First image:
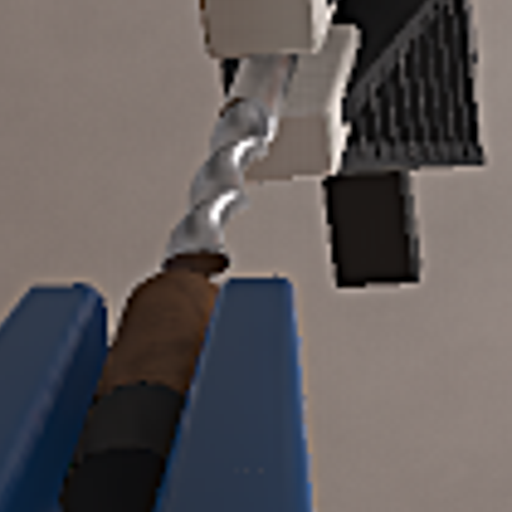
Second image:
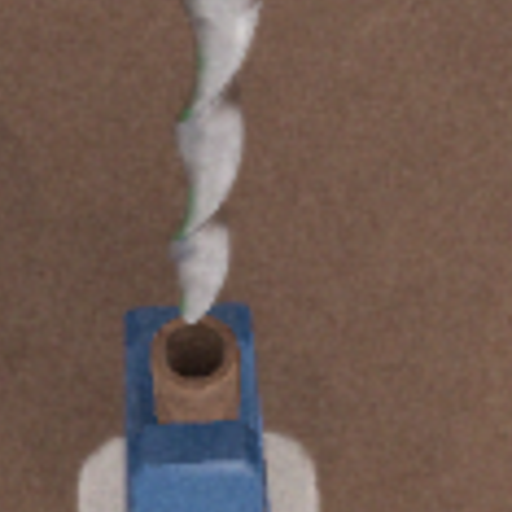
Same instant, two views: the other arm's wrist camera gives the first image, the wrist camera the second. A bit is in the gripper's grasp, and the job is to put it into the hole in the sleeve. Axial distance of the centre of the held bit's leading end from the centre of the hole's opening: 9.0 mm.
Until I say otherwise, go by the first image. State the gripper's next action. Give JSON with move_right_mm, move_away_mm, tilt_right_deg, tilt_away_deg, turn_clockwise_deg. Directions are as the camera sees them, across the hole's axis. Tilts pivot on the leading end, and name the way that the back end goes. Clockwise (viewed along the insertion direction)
{"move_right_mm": 0.0, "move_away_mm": 0.0, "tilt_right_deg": -1, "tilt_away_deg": -4, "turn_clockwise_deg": 0}
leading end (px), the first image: [195, 264]
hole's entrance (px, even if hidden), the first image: [179, 319]
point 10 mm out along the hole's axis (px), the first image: [197, 258]
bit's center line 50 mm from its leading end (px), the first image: [263, 77]
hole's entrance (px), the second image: [194, 351]
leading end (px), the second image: [192, 296]
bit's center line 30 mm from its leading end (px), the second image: [214, 40]
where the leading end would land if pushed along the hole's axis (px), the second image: [195, 351]
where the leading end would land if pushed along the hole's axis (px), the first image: [180, 319]

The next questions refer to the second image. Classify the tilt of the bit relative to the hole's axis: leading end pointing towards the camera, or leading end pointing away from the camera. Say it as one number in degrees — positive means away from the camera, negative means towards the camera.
0
